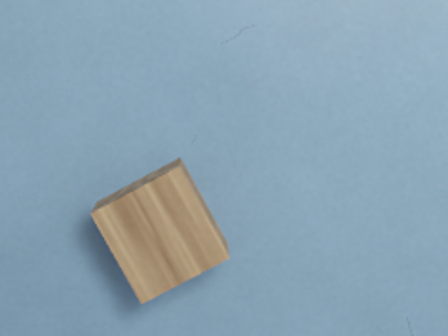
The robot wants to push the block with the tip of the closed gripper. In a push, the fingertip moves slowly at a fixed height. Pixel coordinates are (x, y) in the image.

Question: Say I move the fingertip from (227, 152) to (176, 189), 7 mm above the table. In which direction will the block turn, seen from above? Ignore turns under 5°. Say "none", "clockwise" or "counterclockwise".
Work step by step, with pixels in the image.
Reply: In the image, it goes mostly left.
The center of mass is at (161, 229).
The push's line passes above the center of mass.
Pushing left, above the center of mass, turns it counterclockwise.
Answer: counterclockwise
